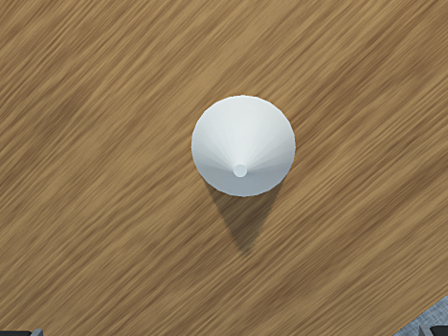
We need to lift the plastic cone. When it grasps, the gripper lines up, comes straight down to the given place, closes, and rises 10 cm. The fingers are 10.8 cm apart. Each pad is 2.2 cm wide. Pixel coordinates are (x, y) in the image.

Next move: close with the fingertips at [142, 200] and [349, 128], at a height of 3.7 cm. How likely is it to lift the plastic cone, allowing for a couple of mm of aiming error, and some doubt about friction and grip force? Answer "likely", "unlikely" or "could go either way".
could go either way
